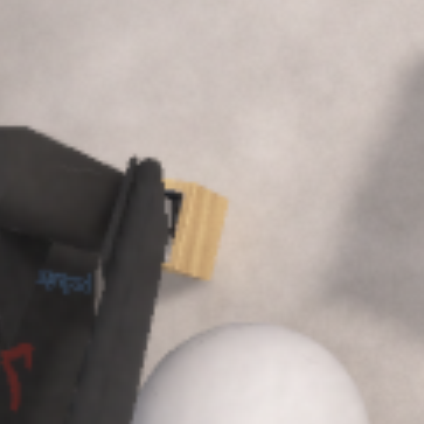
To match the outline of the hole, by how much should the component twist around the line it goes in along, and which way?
Clockwise, 15°.
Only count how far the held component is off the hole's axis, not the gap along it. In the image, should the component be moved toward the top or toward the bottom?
Top
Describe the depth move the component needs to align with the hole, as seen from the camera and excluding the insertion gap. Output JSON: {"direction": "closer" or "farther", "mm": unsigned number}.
{"direction": "farther", "mm": 3}
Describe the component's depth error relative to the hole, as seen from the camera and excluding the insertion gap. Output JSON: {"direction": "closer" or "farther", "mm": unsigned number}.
{"direction": "closer", "mm": 3}
